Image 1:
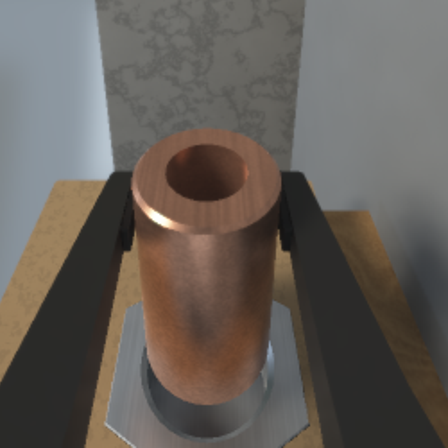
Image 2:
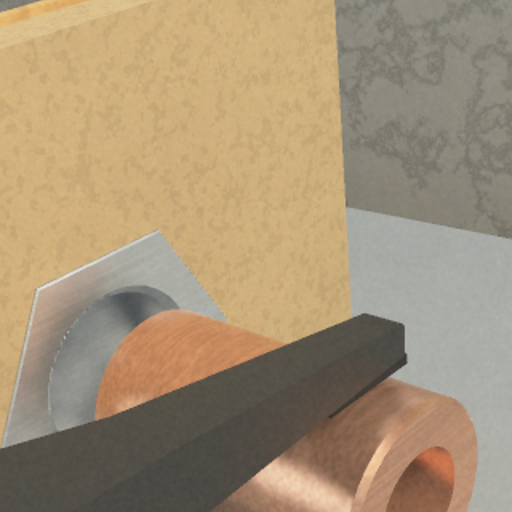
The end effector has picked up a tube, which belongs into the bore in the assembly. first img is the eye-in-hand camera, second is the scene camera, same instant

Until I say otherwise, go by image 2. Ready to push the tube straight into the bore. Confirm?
Yes. It's lined up and straight, so push it straight in.
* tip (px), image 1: [207, 333]
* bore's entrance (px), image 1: [207, 359]
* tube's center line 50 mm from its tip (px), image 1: [206, 216]
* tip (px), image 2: [163, 394]
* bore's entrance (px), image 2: [124, 378]
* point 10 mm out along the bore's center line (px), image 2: [152, 390]
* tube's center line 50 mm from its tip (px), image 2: [343, 472]
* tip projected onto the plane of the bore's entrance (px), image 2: [124, 377]
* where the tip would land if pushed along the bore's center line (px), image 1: [207, 359]
